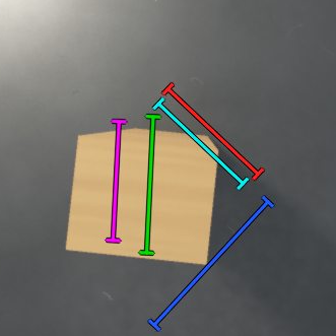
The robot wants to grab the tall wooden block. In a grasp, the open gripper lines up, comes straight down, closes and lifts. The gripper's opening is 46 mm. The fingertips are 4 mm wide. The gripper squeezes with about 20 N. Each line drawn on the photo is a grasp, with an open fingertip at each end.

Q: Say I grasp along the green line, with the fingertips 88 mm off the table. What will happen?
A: It's held firmly, and lifts cleanly.
